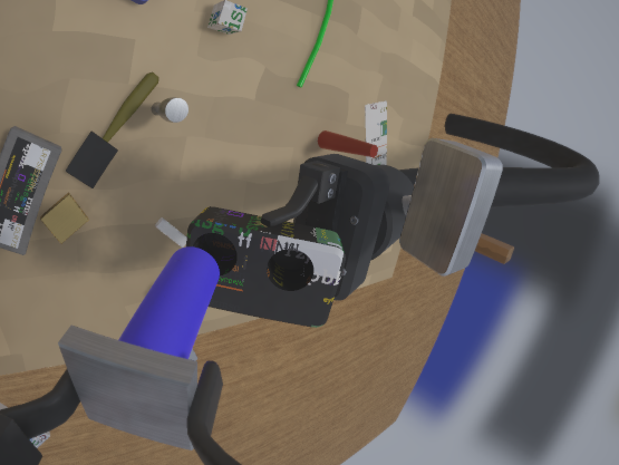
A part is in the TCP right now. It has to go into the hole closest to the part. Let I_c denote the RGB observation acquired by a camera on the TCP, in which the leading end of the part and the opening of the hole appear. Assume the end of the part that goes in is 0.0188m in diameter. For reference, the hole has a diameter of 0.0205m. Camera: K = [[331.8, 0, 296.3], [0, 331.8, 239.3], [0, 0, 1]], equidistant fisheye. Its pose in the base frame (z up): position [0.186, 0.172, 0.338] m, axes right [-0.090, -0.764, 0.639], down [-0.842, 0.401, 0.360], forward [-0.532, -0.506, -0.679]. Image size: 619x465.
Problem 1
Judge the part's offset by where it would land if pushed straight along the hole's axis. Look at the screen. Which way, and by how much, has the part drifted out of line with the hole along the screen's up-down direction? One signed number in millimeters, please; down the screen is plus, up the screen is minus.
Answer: -6.0 mm
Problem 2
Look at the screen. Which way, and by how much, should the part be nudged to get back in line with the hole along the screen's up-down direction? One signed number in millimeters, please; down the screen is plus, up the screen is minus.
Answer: +6.0 mm
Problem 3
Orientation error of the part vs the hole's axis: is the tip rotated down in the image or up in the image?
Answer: Up
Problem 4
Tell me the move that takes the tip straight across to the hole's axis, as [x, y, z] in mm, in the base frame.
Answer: [-5.9, 1.0, 0.7]
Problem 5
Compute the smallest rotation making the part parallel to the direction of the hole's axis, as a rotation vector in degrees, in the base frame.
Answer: [1, 4, -4]
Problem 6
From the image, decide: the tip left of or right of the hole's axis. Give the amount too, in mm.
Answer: 0.2 mm left
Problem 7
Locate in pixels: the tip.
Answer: [194, 270]
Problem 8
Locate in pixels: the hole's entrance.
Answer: [214, 255]
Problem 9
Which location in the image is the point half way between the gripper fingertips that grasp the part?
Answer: [149, 363]
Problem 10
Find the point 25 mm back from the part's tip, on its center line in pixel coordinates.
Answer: [171, 314]
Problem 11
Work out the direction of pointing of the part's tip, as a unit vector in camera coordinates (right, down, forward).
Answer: [0.02, -0.45, 0.89]
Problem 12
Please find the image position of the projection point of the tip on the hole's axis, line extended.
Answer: [196, 284]
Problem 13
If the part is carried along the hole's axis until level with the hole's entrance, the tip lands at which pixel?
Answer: [212, 242]
